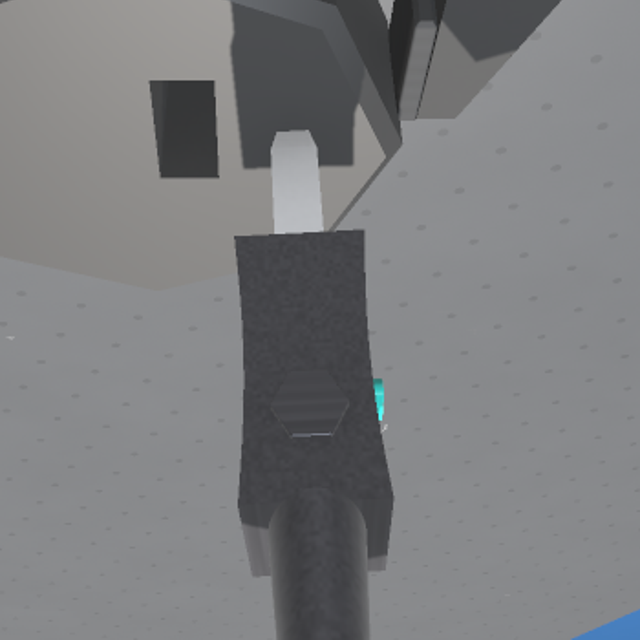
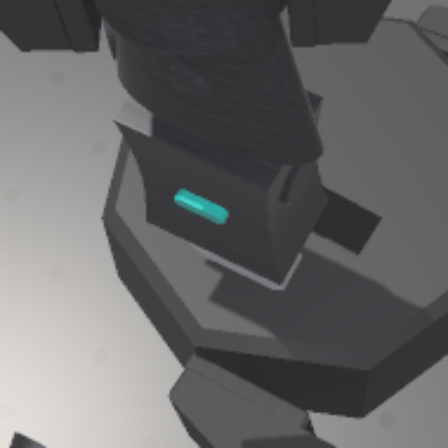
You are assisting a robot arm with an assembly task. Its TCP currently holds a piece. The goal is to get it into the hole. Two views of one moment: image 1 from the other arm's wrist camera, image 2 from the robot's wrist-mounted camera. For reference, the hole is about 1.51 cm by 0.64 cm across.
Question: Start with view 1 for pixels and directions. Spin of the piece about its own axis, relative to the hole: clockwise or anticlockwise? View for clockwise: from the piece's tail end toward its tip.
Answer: Anticlockwise

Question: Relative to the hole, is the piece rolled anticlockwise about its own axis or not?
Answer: Yes

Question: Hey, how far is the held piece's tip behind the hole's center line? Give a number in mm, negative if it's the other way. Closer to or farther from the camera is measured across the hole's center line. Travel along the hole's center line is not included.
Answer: 3.5

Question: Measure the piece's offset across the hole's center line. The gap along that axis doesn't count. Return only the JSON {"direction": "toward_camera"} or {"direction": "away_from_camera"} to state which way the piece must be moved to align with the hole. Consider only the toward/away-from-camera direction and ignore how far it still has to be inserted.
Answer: {"direction": "toward_camera"}

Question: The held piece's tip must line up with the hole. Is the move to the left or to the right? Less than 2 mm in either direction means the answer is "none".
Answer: Left

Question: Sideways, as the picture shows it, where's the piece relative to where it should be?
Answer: Too far right

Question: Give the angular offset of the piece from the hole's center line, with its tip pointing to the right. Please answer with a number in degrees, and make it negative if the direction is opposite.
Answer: -1.6

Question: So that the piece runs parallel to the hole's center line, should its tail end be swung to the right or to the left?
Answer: Left

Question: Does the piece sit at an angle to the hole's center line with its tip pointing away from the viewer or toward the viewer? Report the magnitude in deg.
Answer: 1.9° toward

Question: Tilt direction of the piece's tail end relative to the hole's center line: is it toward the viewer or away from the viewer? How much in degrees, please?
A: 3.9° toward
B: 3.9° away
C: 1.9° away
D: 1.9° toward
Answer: C
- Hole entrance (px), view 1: x=185, y=132
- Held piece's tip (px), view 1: x=294, y=159
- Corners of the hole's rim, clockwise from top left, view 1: x=149, y=80, x=214, y=80, x=219, y=178, x=160, y=178
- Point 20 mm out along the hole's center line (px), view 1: x=175, y=300
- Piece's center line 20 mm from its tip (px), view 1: x=304, y=331
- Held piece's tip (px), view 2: x=247, y=263
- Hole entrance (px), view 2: x=318, y=209
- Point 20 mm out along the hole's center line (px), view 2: x=321, y=133
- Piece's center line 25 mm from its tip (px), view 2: x=230, y=171
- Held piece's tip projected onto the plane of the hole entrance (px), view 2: x=247, y=264
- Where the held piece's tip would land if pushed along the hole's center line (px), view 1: x=294, y=155
